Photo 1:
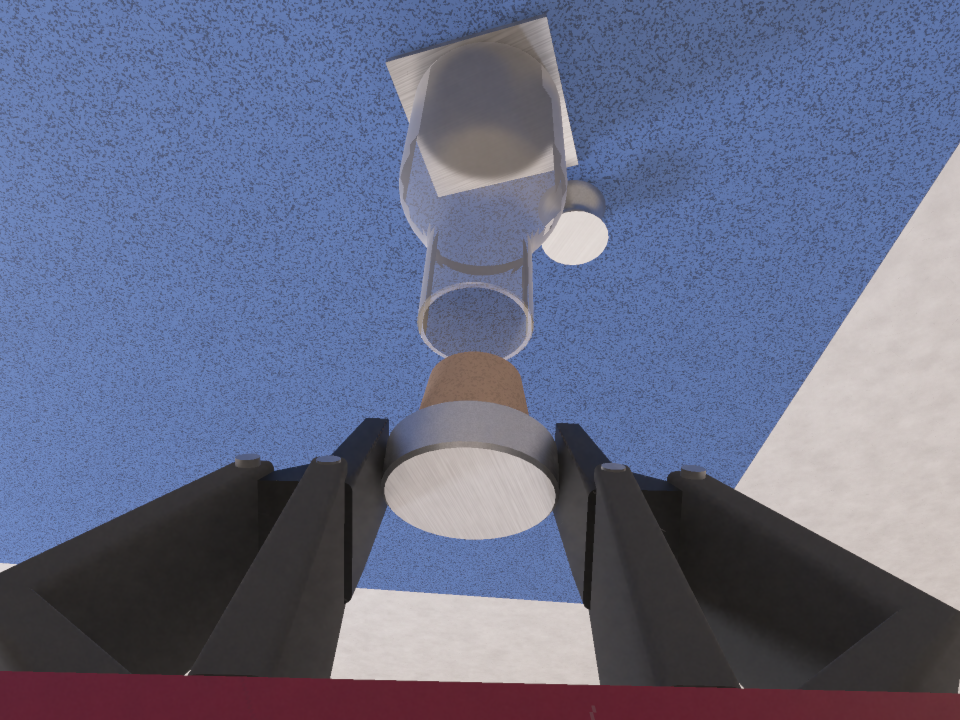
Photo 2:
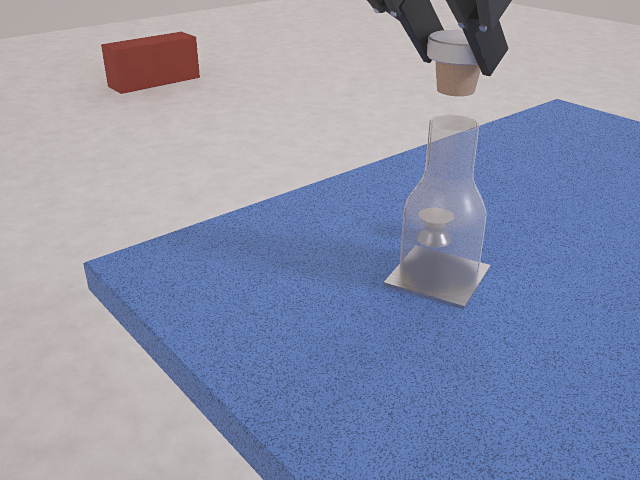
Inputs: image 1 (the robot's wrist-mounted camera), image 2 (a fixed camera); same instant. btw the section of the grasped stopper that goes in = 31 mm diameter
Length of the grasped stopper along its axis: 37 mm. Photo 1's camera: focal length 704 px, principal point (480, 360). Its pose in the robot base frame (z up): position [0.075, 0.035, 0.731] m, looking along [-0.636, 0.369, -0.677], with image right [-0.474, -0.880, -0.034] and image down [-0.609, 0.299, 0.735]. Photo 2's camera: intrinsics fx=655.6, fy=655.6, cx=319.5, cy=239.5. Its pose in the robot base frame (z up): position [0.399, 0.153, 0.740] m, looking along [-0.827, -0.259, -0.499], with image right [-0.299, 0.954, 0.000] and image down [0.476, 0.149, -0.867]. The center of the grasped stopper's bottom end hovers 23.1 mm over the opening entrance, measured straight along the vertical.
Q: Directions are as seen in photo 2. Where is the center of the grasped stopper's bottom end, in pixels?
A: (455, 90)
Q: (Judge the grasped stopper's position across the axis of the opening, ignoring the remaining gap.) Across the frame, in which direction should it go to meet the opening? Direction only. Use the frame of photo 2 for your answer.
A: right
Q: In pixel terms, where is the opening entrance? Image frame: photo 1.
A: (475, 327)
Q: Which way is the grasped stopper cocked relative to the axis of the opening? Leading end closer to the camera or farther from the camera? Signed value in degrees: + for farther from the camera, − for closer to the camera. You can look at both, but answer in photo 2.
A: 0
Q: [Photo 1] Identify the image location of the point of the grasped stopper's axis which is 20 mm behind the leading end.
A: (472, 441)
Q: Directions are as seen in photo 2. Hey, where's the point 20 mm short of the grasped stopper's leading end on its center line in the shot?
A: (458, 61)
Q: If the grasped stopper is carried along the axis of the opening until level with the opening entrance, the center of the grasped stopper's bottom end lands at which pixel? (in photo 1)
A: (478, 325)
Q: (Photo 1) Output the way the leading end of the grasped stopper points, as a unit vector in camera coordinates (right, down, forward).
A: [0.03, -0.73, 0.68]
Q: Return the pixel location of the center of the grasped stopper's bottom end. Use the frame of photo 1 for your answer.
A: (475, 383)
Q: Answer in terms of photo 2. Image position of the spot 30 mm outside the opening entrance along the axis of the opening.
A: (458, 80)
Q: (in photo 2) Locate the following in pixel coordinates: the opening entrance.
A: (454, 122)
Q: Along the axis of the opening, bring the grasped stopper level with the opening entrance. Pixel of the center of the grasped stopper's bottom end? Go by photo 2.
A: (452, 122)
